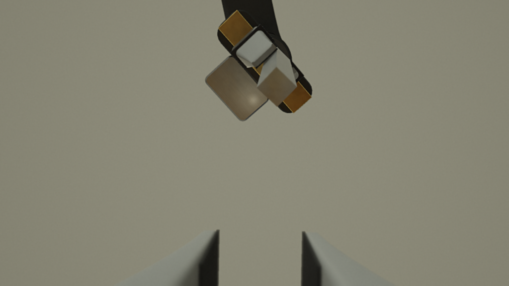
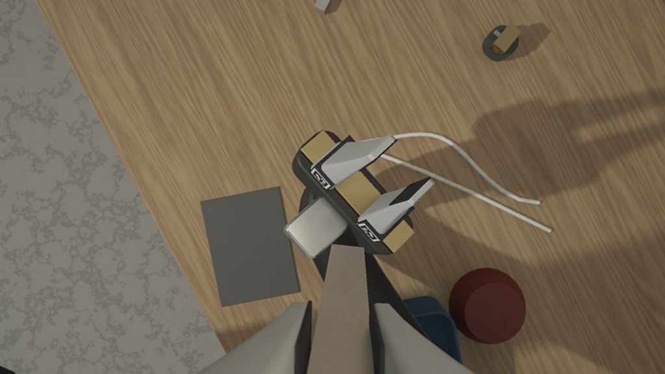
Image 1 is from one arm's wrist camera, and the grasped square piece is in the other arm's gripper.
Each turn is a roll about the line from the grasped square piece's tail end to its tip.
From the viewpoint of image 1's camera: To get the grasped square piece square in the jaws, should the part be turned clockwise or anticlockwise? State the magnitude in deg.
Clockwise, 5 degrees
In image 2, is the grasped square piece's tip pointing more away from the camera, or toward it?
Away
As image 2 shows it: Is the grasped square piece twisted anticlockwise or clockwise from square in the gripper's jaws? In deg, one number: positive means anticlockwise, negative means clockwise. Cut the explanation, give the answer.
-5
